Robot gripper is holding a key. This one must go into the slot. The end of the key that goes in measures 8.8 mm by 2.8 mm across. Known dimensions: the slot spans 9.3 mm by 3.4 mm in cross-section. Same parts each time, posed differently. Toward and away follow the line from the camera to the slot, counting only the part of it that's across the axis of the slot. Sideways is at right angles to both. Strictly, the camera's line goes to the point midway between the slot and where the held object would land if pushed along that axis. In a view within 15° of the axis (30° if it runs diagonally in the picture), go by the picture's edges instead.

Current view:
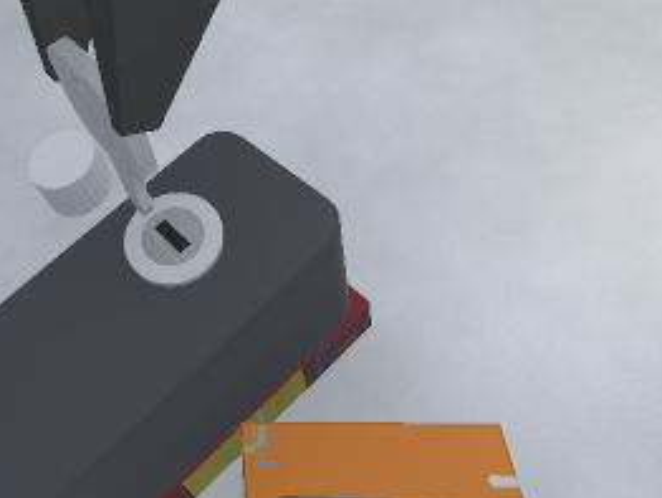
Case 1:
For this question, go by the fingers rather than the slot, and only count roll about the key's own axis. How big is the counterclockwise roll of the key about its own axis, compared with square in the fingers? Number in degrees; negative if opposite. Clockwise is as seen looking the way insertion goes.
+1
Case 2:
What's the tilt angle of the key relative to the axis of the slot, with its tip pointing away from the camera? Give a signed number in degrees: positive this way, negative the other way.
-1
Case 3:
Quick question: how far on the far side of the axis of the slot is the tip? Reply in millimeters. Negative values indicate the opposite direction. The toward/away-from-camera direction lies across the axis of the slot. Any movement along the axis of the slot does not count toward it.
+7.9
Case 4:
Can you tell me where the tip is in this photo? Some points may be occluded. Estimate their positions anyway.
(145, 209)
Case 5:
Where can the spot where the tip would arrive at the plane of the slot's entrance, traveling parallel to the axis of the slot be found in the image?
(148, 215)

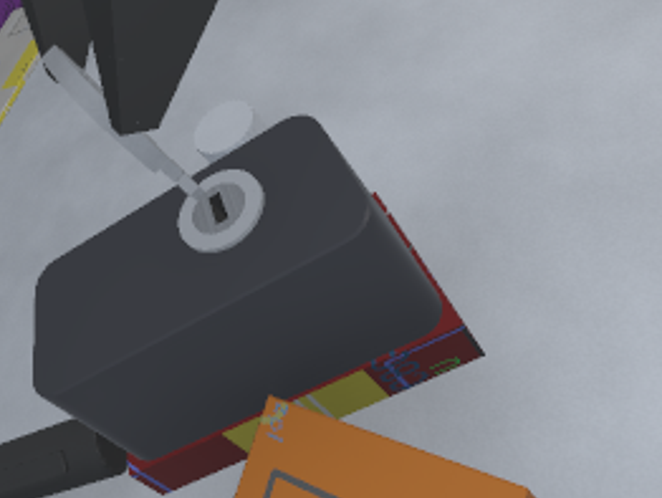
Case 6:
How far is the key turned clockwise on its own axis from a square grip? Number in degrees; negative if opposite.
+6
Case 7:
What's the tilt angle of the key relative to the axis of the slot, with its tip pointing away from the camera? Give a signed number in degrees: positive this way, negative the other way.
+8
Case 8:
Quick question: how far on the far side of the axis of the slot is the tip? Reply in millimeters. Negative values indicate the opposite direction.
-4.8
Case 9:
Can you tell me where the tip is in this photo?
(197, 193)
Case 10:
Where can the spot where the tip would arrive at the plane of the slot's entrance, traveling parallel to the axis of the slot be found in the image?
(224, 221)

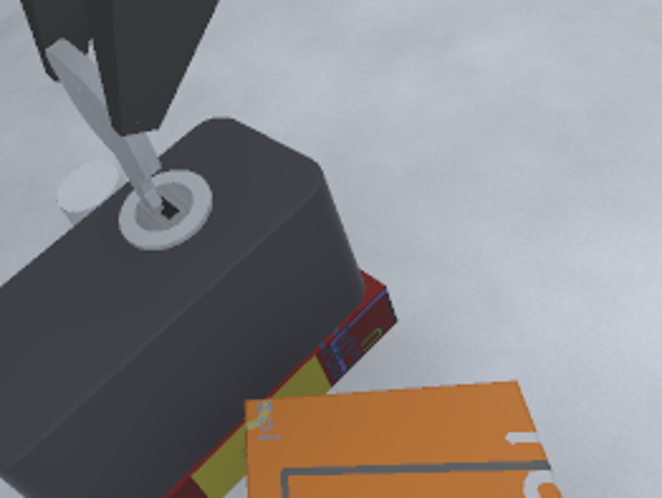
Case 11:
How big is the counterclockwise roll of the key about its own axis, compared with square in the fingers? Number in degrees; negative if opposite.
0
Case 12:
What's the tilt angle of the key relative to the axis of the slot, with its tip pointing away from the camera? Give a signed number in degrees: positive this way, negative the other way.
+11
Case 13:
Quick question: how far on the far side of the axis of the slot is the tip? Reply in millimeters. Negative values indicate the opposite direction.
-0.4
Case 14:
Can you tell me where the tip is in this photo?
(156, 208)
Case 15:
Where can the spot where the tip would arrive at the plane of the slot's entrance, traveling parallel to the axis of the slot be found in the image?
(157, 211)

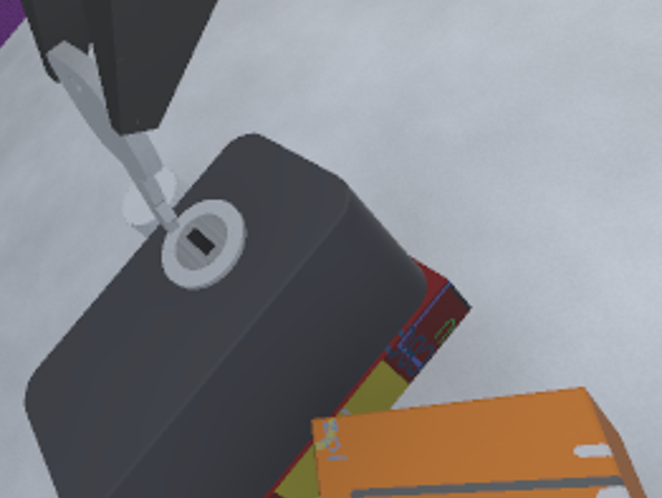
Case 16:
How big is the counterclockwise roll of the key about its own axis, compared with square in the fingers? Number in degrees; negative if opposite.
0
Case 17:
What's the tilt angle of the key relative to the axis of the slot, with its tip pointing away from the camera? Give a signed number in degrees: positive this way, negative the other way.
+4
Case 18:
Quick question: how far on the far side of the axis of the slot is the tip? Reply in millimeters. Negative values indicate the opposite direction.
-3.6
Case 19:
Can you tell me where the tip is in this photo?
(172, 226)
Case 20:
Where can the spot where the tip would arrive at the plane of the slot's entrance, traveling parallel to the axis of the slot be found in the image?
(204, 254)

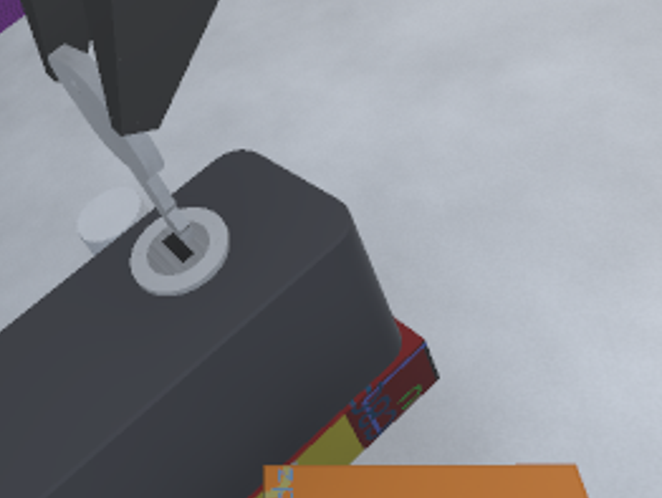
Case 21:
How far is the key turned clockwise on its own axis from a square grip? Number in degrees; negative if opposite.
0
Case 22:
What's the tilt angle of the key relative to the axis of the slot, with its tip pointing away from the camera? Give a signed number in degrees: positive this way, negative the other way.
-5
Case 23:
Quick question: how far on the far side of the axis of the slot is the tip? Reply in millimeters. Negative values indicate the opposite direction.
-1.1
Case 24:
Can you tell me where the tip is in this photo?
(187, 237)
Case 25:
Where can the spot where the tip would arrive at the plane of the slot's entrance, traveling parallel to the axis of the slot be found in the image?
(190, 243)

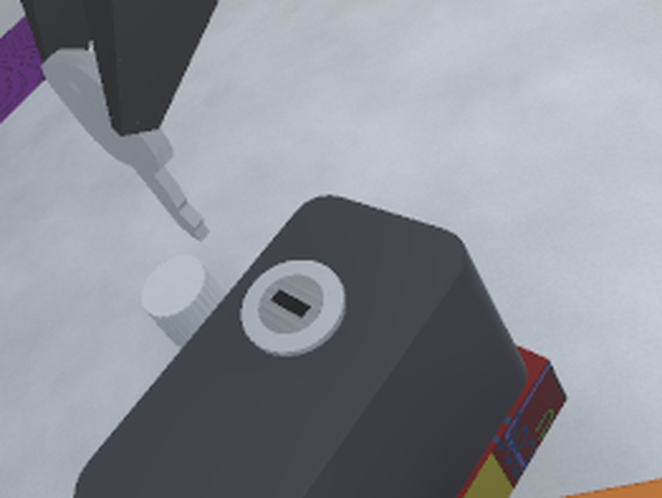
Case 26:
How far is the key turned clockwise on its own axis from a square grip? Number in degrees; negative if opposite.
-9
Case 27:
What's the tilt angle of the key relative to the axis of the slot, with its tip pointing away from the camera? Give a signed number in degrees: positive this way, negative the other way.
-4
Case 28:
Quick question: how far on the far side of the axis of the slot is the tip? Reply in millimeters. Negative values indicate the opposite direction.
+6.8
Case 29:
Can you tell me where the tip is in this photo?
(201, 235)
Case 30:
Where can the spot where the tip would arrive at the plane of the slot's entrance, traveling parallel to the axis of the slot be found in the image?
(251, 300)
